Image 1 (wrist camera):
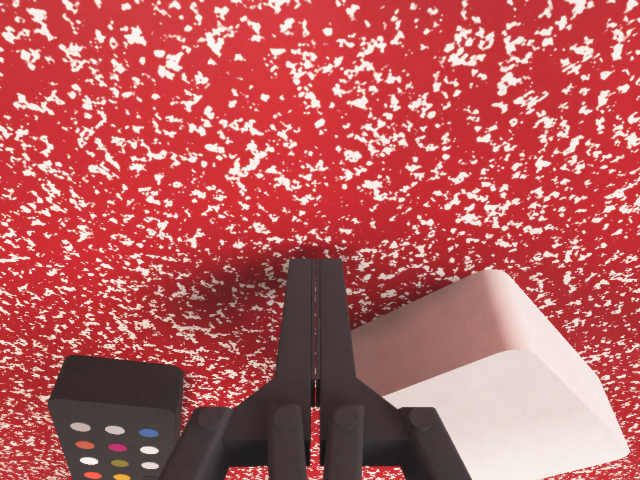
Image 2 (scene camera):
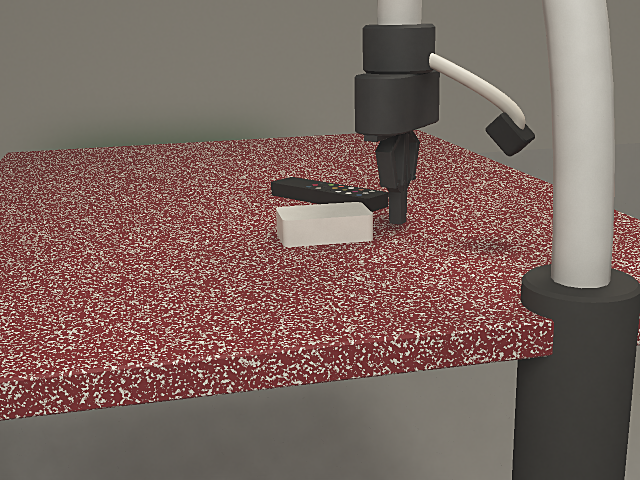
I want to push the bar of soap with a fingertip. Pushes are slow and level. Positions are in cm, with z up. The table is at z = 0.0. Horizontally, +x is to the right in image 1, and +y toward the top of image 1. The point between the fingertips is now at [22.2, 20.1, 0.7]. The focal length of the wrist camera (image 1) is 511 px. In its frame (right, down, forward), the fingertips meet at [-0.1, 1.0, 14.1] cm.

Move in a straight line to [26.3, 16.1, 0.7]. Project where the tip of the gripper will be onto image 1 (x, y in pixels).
[441, 353]

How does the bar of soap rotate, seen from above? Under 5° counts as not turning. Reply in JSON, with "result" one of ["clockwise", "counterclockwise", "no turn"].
{"result": "no turn"}

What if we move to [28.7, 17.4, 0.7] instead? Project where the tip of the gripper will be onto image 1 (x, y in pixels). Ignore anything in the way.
[525, 330]

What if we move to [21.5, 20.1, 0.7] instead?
[293, 276]
